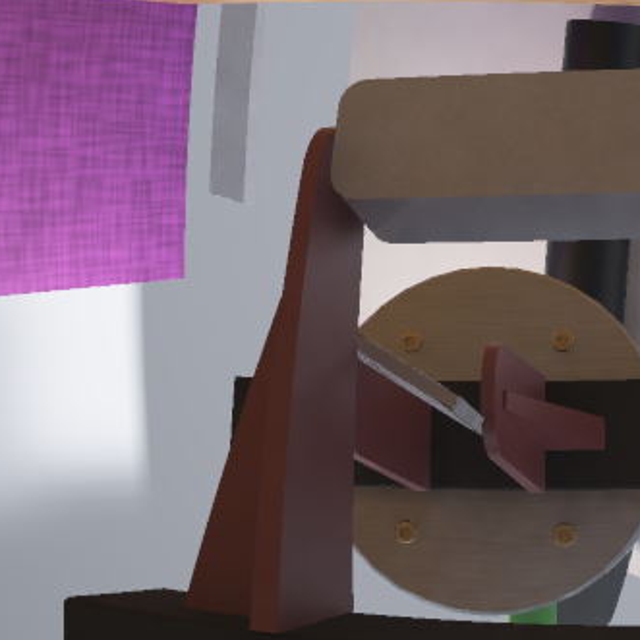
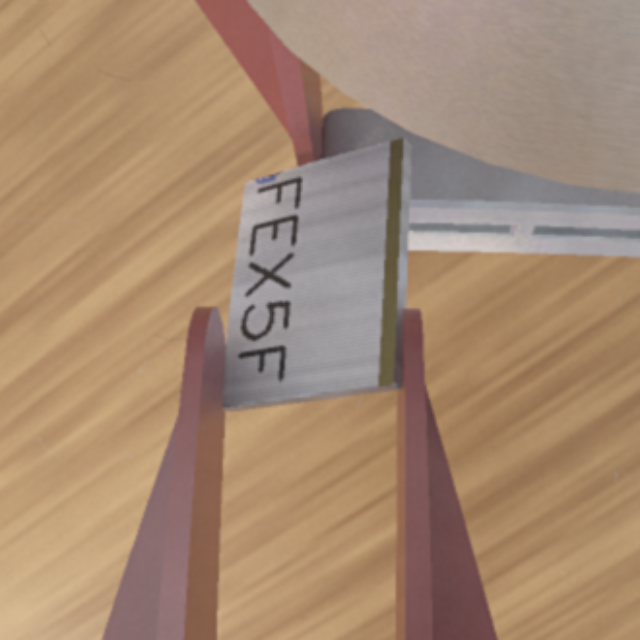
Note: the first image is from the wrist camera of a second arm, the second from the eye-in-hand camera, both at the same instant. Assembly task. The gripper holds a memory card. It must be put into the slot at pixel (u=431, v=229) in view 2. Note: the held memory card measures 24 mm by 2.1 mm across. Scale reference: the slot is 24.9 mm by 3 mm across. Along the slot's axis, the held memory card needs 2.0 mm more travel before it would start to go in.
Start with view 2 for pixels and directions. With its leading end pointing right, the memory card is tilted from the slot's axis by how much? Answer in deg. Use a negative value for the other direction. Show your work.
Leading end at (325, 163)
30 mm back along its center line: (306, 383)
If it were straight, that would be at (318, 383)
The difference has a component of 11.4 px left
At about 8.62 px/mm, that's 11.4 / 8.62 = 1.3 mm
Its tail end leans asin(1.3 / 30) = 2° that way, so its leading end points right
Answer: 2
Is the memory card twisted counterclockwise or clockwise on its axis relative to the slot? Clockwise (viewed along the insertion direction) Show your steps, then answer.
Across its leading end, its midline runs from (250, 184) to (407, 140)
Matched to the slot, that would run from (232, 160) to (418, 167)
So it's rolled about 30° counterclockwise
Answer: Counterclockwise
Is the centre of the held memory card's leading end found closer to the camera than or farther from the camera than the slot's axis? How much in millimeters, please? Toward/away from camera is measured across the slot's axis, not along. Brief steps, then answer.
View 2: leading end at (325, 163), slot at (431, 229)
View 1: leading end at (377, 354), slot at (496, 190)
Let g be the gap along the axis, d the offset away from view 2's camera, and s the offset to the right in view 2
s ≈ -14.7 mm
In view 2 it looks -8.9 mm out along the axis: 0.88 g + 0.48 d + 0.03 s = -8.9
In view 1 it looks 12.9 mm out along the axis: 0.39 g - 0.83 d + 0.39 s = 12.9
Solving: g = 2.1 mm, d = -21.5 mm
Answer: Closer, 21.5 mm
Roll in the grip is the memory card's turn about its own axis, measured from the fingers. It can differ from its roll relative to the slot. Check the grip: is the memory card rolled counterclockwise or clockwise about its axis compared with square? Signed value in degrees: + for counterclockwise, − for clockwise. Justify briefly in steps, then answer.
Across its leading end, its midline runs from (250, 184) to (407, 140)
Square in the fingers, that would run from (232, 160) to (418, 167)
So it's rolled about 30° counterclockwise
Answer: 30
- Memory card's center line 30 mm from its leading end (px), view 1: (423, 391)
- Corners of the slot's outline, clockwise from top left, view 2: (348, 223), (514, 226), (511, 236), (348, 232)
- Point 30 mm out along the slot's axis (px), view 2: (434, 421)
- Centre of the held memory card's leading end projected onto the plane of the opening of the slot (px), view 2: (325, 150)
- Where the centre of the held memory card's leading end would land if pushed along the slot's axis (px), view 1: (373, 351)
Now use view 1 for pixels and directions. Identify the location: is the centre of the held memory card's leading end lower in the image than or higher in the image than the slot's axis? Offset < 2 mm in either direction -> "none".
Lower
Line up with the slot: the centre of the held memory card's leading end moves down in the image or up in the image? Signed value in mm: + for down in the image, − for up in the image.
-21.5
